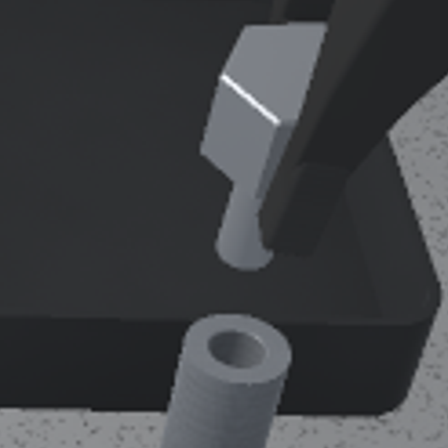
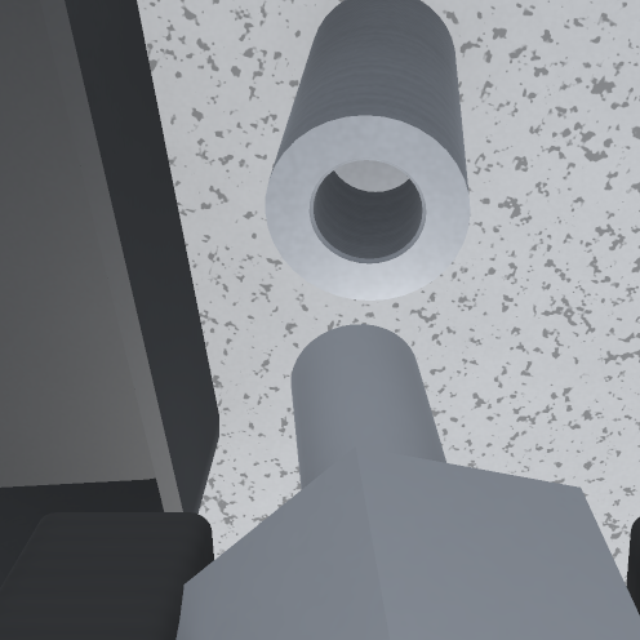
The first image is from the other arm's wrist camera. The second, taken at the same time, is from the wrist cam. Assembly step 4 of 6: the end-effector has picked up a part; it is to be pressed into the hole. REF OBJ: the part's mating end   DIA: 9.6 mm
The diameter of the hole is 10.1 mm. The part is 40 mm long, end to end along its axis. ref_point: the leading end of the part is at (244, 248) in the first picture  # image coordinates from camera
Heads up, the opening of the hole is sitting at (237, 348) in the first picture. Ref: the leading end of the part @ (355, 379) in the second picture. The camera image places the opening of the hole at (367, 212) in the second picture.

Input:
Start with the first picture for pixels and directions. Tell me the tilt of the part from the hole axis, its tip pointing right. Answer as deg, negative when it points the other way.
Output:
-3

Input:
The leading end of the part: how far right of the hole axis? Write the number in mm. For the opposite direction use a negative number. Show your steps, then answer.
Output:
Tip at (244, 248), hole at (237, 348)
Gap along the axis ≈ 22.3 mm
Pushed straight in, it lands at (220, 347)
Its miss has a component of 17.1 px left
Scale that way ≈ 5.72 px/mm
Offset = 17.1 / 5.72 = 3.0 mm
Final answer: -3.0

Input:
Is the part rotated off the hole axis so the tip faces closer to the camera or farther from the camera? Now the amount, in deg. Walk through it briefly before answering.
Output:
If it were straight, the part would be seen about 53° from end-on
It's seen about 44° from end-on
Its back end leans 53 - 44 = 9° closer to the camera, so its tip points farther from the camera
Final answer: farther, 9 deg
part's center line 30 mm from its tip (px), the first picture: (286, 118)
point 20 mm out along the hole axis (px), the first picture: (260, 260)
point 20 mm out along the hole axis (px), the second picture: (355, 327)
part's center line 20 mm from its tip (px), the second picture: (393, 572)
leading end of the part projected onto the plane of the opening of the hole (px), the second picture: (368, 241)

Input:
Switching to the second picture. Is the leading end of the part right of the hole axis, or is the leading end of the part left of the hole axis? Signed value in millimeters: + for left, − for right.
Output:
-0.4

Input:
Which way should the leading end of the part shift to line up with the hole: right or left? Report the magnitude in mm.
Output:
left, 0.4 mm
